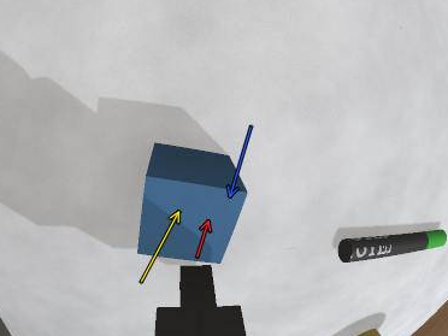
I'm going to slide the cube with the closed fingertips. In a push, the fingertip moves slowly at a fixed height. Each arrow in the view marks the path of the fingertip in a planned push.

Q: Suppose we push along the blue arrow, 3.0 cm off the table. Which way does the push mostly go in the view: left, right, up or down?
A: down

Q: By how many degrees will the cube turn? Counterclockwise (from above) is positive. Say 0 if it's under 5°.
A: -17
